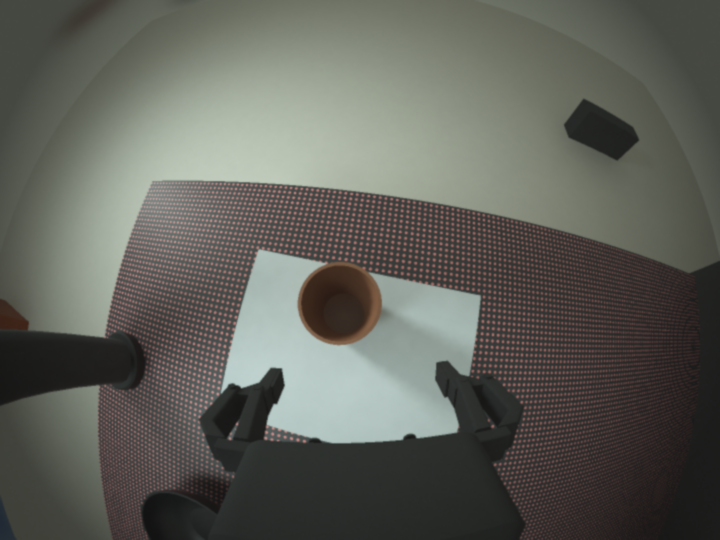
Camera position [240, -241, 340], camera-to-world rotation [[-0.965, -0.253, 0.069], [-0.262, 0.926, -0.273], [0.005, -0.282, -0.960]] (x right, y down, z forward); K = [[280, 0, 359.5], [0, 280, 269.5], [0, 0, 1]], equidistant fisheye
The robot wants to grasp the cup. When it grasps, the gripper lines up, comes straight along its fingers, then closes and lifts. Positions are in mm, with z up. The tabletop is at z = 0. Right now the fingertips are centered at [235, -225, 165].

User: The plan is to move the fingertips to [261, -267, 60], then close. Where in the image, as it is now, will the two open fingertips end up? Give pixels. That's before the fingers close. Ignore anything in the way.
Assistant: [299, 320] and [392, 316]

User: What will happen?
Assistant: It's held firmly, and lifts cleanly.

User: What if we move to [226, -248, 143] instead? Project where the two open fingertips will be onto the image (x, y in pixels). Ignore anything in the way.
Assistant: [312, 347] and [446, 340]

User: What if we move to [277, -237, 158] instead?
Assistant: [236, 339] and [376, 338]
